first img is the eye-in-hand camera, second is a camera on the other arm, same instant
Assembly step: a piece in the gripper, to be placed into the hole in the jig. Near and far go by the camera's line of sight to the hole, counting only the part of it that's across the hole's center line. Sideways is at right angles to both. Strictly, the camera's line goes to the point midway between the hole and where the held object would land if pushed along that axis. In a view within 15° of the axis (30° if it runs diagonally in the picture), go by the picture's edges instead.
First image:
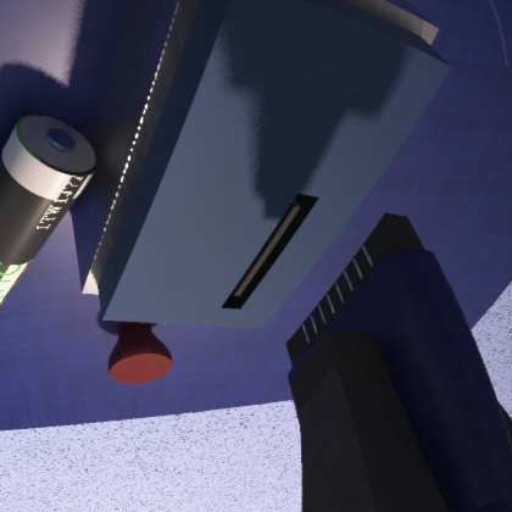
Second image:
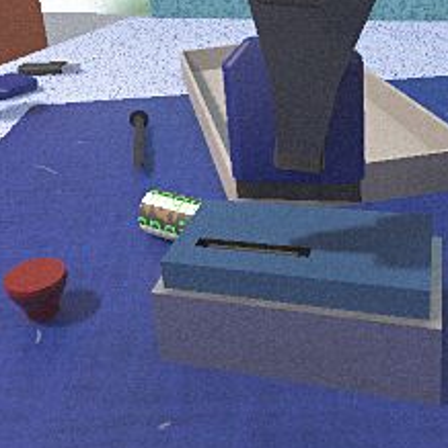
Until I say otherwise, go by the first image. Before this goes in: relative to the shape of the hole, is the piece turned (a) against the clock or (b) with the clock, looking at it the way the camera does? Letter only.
a
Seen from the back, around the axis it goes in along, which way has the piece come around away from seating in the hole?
Counterclockwise
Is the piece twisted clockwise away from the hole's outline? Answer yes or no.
No
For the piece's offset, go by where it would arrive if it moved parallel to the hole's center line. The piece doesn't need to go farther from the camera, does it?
Yes, it does.
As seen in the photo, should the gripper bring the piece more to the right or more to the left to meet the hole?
It should bring it more to the left.
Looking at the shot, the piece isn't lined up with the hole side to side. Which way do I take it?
Left
